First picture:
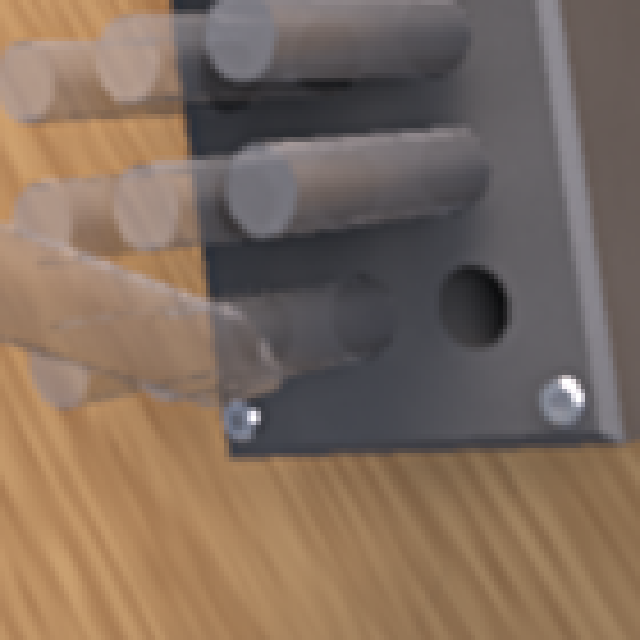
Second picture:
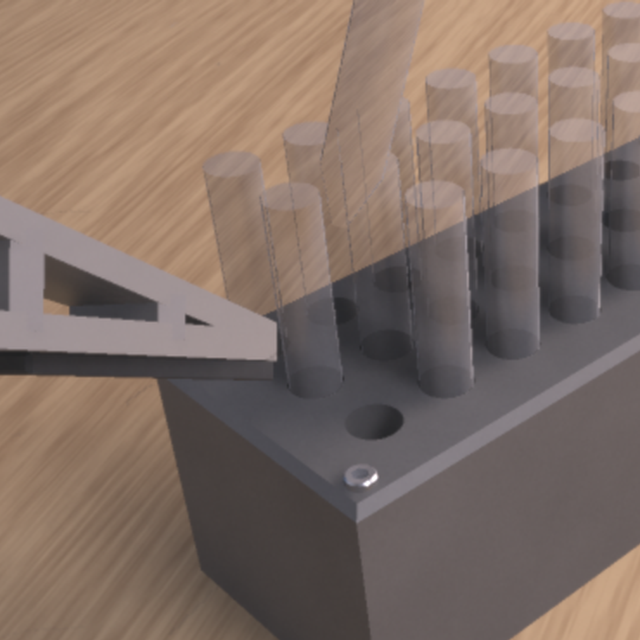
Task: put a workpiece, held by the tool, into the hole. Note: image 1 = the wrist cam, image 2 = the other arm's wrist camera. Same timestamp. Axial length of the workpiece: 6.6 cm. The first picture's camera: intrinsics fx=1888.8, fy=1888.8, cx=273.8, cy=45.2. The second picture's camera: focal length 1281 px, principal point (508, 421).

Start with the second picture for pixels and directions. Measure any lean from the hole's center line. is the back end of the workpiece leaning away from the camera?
yes
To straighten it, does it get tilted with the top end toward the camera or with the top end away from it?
Top toward
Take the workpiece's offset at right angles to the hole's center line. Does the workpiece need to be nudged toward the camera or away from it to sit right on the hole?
Away from it
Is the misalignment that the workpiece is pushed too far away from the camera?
No
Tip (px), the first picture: (273, 377)
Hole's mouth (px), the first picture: (473, 307)
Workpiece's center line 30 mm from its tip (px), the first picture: (75, 308)
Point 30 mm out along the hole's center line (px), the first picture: (318, 340)
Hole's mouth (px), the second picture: (374, 421)
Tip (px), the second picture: (339, 224)
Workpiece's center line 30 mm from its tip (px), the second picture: (384, 22)
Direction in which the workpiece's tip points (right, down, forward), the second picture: [-0.26, 0.87, 0.42]
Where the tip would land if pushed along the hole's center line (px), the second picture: (363, 429)
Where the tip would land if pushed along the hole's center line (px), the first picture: (478, 329)
